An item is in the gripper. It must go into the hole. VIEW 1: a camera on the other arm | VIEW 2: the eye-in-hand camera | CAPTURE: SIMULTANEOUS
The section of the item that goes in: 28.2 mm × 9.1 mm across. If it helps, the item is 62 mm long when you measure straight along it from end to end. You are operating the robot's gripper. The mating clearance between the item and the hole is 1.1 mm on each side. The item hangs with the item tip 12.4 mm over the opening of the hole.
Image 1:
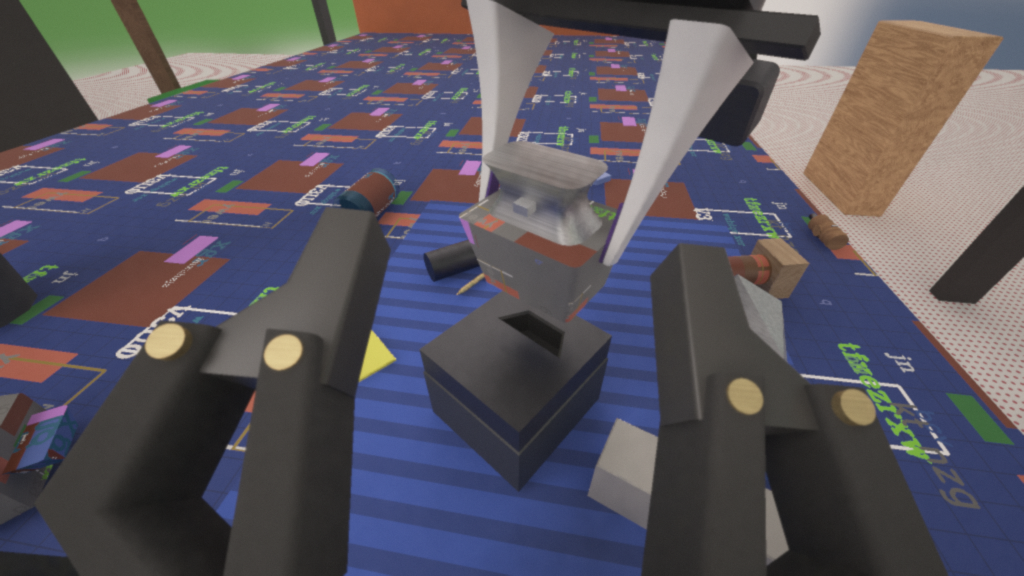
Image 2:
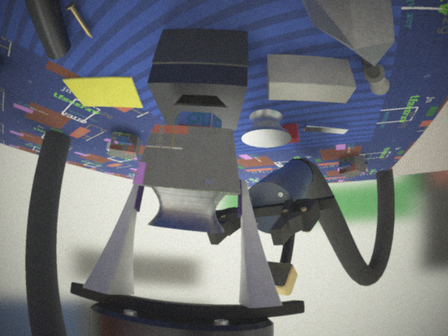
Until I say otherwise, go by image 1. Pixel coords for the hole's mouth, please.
[536, 328]
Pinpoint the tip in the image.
[544, 302]
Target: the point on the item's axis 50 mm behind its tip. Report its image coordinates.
[542, 197]
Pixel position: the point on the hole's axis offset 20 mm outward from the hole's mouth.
[538, 294]
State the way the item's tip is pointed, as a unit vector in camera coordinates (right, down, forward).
[0.07, 0.74, 0.67]
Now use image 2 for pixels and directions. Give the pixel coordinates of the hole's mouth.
[199, 100]
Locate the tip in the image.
[197, 115]
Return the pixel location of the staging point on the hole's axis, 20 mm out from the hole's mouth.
[196, 130]
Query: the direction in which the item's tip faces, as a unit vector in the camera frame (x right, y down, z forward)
[0.07, -0.98, 0.17]
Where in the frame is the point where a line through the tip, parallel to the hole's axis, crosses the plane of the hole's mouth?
[199, 96]
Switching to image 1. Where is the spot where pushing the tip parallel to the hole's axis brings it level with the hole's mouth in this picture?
[543, 323]
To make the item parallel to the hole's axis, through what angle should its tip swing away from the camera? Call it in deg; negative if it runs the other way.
-2
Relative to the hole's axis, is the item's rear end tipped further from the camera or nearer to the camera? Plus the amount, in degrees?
Nearer, 2°
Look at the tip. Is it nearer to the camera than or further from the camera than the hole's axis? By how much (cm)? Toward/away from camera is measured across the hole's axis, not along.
Further, 0.35 cm
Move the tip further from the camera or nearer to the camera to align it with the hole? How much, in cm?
Nearer, 0.35 cm
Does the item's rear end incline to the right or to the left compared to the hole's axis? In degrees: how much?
Left, 3°
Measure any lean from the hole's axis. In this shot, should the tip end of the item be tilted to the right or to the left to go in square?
It should be tilted to the left.
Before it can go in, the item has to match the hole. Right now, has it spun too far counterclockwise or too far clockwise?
counterclockwise
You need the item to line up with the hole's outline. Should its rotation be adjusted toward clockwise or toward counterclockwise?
It should be adjusted toward clockwise.
